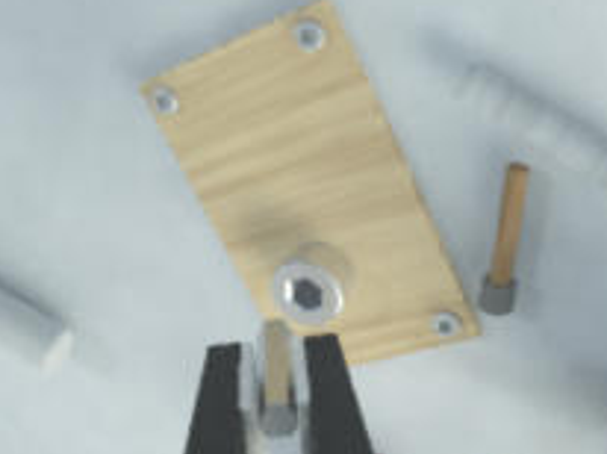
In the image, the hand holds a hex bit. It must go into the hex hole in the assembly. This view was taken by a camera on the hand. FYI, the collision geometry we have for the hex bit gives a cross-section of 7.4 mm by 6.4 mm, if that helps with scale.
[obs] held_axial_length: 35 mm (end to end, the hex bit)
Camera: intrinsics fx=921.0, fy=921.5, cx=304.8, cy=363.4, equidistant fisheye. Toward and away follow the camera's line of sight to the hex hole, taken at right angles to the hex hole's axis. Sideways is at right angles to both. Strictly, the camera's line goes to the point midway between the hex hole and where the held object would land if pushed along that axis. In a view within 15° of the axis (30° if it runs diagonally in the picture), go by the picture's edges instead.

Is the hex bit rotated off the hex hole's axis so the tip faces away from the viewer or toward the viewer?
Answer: Away
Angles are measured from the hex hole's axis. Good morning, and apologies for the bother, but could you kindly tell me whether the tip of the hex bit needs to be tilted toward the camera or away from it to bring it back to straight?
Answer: Toward
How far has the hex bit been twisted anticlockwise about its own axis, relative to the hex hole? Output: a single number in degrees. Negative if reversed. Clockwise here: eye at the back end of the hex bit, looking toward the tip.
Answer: -21
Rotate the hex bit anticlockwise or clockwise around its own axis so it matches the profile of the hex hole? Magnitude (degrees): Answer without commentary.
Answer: 21° anticlockwise
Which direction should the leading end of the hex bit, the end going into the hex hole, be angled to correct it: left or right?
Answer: right
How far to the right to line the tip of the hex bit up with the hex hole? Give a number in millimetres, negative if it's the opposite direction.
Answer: 0.4
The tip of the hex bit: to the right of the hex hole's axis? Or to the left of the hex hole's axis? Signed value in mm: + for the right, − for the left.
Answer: -0.4
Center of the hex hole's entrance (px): (304, 295)
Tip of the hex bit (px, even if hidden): (275, 333)
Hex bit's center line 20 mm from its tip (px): (276, 378)
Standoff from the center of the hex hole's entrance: 14.9 mm
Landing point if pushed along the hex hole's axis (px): (302, 296)
